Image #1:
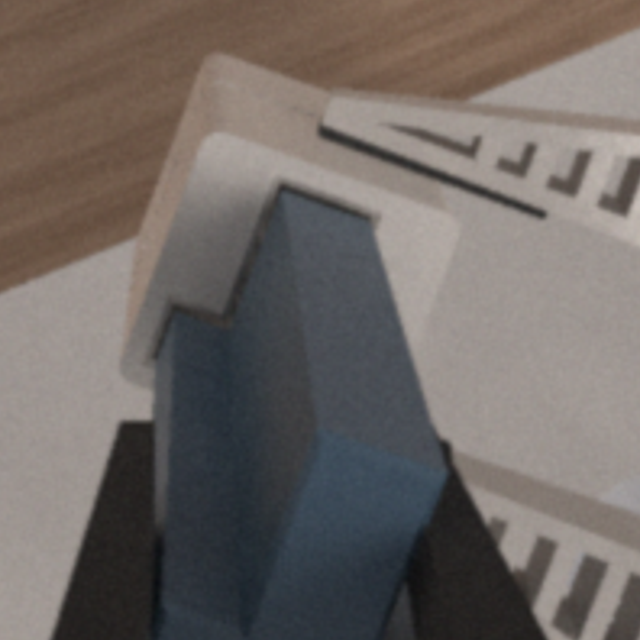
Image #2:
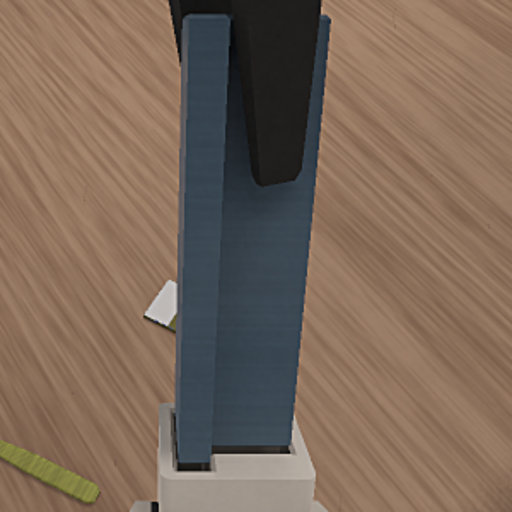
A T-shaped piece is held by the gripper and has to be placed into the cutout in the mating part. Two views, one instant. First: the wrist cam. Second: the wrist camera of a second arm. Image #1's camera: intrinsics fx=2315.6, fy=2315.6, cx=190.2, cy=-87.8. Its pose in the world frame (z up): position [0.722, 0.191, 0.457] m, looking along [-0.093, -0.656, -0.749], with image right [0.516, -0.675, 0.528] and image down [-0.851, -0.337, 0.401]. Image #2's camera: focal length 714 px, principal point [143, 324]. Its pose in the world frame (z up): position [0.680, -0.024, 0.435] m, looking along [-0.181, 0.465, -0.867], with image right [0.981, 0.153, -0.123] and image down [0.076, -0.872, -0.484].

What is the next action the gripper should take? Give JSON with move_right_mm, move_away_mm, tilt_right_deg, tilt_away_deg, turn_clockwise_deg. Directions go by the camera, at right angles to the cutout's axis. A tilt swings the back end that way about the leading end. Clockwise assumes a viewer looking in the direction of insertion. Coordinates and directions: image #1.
{"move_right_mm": -0.1, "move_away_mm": 0.0, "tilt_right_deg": 0, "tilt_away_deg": 0, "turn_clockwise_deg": 0}
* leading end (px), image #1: [289, 301]
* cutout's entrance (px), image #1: [288, 299]
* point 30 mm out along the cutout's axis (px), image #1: [300, 393]
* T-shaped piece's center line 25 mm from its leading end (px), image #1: [300, 378]
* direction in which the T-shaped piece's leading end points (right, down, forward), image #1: [0.01, -0.10, 0.99]
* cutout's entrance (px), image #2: [230, 437]
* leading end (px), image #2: [231, 434]
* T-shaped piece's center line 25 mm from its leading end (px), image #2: [238, 310]
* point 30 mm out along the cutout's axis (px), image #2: [239, 287]
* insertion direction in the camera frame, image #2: [0.00, 0.92, 0.39]
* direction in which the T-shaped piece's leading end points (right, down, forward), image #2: [0.00, 0.92, 0.39]
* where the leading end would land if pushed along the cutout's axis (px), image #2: [230, 437]
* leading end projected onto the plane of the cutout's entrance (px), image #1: [289, 299]
